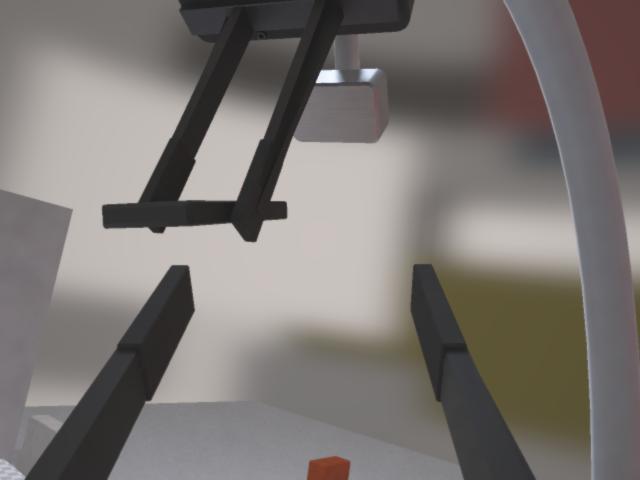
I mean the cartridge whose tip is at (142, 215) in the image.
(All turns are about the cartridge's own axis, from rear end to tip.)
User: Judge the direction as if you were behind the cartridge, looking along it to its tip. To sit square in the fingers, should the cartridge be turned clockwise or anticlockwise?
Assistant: anticlockwise
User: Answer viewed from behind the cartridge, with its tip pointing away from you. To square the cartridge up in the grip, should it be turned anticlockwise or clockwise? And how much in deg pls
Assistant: 5.6 degrees anticlockwise
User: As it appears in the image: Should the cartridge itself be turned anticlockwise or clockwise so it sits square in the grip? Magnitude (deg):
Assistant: 5.6 degrees clockwise
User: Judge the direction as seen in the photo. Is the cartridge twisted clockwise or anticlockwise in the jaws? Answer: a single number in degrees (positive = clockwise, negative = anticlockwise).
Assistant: -5.6
